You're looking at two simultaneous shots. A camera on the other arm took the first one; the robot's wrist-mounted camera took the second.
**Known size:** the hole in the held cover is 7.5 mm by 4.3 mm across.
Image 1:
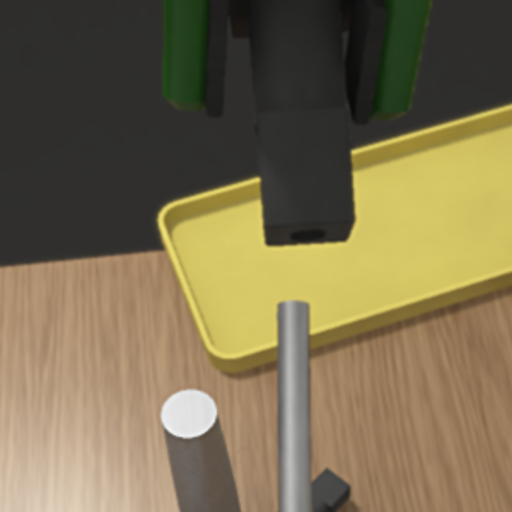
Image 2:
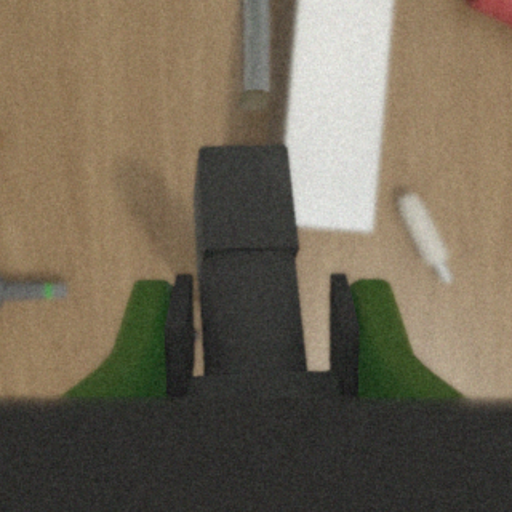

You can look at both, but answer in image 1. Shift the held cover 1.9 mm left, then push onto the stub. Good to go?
Not yet. Tilt the held cover's back end 3 degrees right and 11 degrees farther from the camera, pivoting on its leading end. Then make that move, and slide it straight on.
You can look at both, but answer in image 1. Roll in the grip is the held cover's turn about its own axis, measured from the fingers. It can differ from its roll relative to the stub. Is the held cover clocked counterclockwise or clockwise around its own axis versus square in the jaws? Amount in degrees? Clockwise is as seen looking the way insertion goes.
clockwise, 7 degrees
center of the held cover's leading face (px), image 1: [308, 235]
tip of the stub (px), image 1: [292, 309]
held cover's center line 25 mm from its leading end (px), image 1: [294, 26]
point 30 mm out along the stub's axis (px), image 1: [290, 73]
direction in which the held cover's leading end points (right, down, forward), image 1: [0.07, 1.00, 0.00]
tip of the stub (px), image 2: [254, 99]
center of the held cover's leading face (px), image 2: [238, 170]
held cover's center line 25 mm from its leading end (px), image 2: [255, 375]
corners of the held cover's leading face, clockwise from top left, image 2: [198, 144], [289, 142], [273, 194], [192, 196]
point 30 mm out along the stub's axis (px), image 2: [254, 345]
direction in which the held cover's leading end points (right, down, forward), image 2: [-0.07, -0.87, 0.50]
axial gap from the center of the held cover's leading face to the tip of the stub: 9.2 mm
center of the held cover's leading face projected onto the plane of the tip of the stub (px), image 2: [238, 100]
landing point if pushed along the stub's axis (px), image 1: [309, 310]
